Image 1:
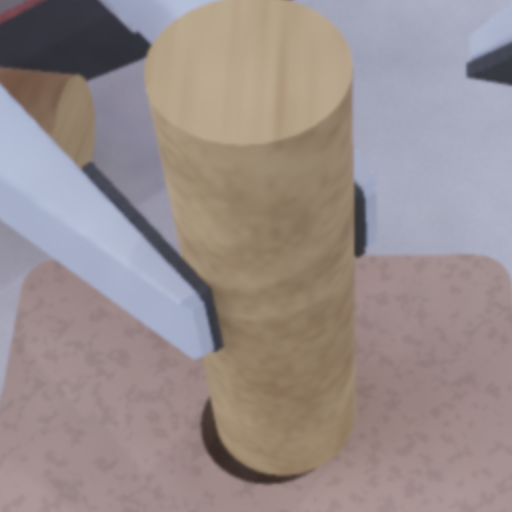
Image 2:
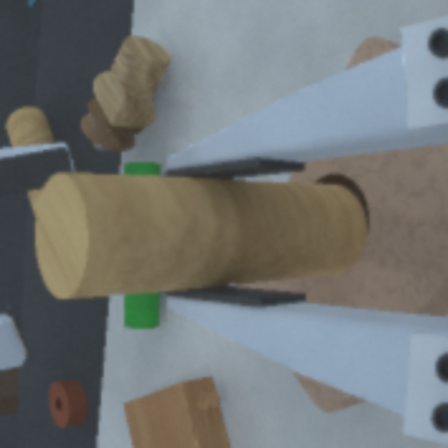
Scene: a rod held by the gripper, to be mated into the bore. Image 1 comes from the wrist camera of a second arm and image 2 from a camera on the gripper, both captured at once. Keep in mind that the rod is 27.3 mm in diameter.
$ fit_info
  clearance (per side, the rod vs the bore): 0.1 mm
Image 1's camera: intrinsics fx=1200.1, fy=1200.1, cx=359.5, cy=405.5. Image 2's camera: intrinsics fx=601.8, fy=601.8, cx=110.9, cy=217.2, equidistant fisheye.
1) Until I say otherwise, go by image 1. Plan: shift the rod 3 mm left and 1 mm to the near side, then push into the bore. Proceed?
Yes. It's already straight, so go ahead.
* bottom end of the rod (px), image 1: (285, 412)
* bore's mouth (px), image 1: (271, 421)
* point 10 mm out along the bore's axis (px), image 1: (266, 394)
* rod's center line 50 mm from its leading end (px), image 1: (268, 253)
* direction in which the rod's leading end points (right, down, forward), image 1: [0.00, 0.51, 0.86]
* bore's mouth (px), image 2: (333, 218)
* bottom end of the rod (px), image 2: (331, 229)
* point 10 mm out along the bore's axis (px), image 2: (312, 218)
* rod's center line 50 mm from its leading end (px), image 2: (203, 232)
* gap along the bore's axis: 0 mm
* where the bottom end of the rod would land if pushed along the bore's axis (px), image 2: (332, 229)
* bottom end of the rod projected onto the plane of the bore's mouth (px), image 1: (286, 413)
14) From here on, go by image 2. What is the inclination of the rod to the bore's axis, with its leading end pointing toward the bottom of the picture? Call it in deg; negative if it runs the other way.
-1
